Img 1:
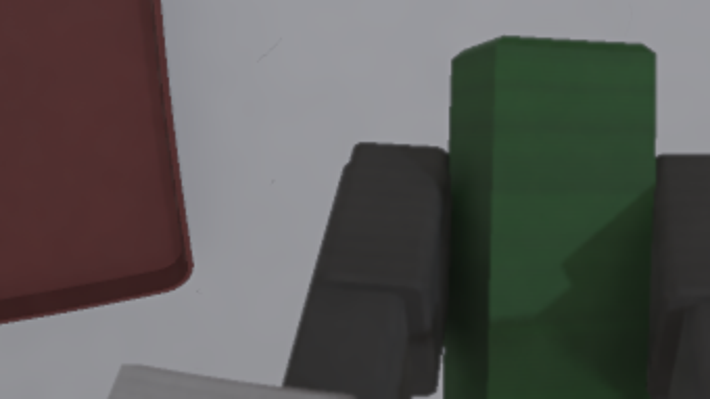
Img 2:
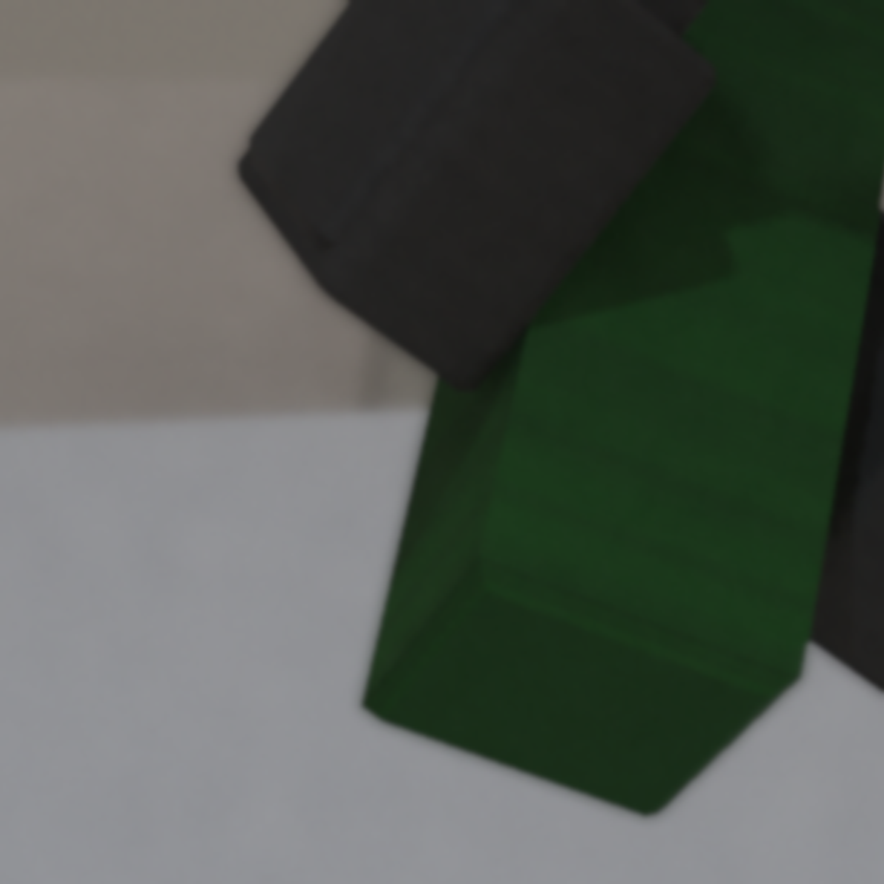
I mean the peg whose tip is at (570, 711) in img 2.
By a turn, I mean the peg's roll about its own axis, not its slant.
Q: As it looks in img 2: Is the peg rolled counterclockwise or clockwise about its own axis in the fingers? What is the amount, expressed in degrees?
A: Counterclockwise, 20.4°

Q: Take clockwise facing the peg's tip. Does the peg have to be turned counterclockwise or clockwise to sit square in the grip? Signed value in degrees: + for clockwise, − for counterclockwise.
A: 20.4
